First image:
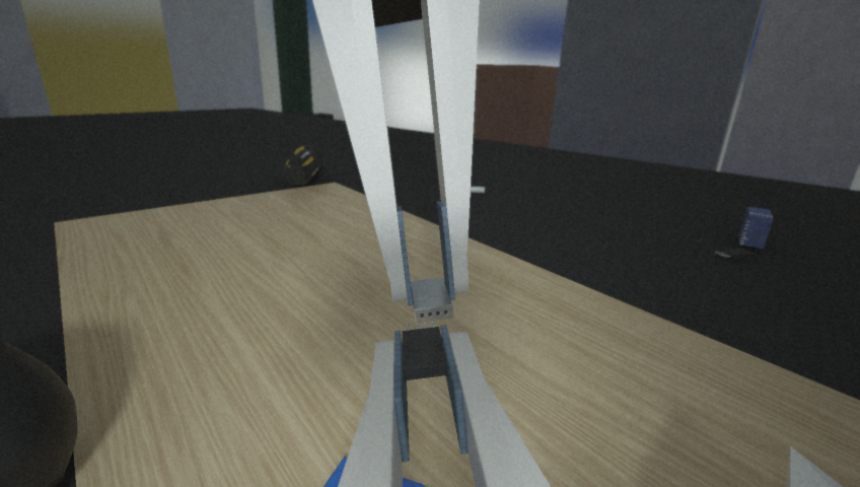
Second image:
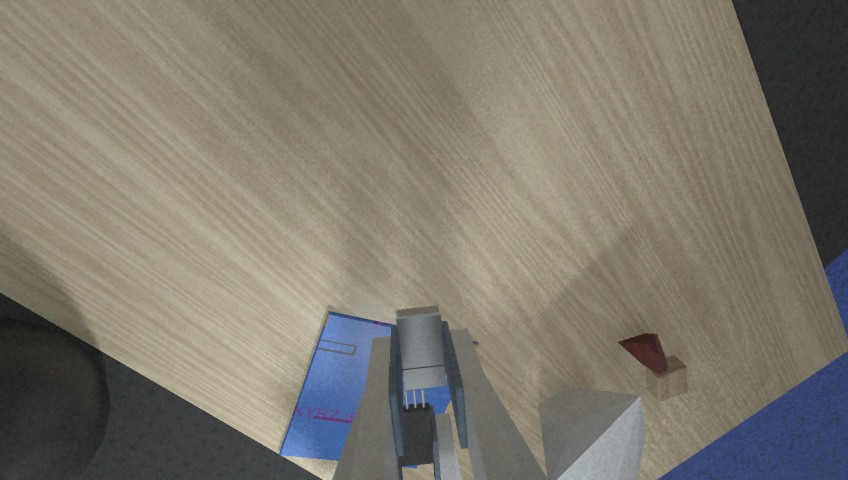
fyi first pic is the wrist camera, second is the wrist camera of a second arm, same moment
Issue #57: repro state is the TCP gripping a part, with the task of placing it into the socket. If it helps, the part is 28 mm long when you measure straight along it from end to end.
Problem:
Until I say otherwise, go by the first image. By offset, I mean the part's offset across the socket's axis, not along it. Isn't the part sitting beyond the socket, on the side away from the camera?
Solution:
Yes

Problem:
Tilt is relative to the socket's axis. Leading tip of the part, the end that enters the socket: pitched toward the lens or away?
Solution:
Away

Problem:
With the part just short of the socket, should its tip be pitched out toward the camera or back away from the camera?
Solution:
Out toward the camera

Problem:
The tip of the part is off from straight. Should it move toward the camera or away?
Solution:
toward

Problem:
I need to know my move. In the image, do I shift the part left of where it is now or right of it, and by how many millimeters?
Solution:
Right of it, 5.0 mm

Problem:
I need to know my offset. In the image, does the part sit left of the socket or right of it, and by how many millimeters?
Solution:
Left of it, 5.0 mm
